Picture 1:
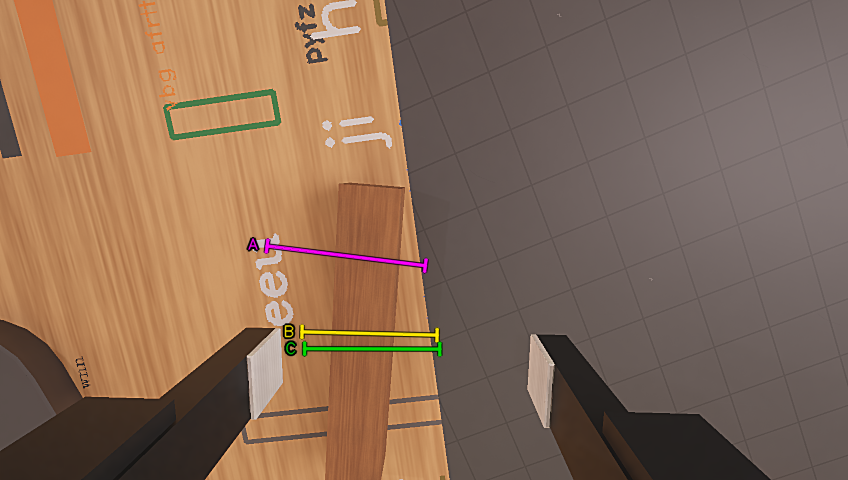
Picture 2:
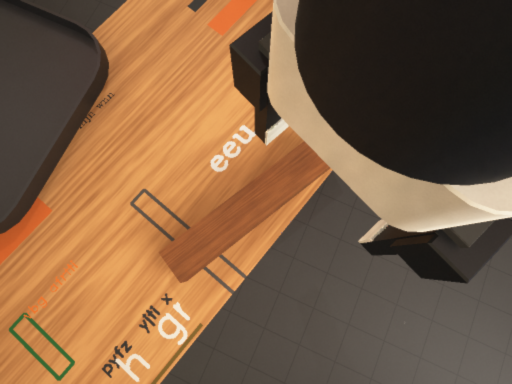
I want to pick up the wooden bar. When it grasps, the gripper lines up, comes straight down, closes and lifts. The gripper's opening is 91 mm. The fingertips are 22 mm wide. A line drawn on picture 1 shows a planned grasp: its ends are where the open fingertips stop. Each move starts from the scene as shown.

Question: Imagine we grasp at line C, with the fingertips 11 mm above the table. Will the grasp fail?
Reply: No

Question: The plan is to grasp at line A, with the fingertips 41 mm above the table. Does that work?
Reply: No
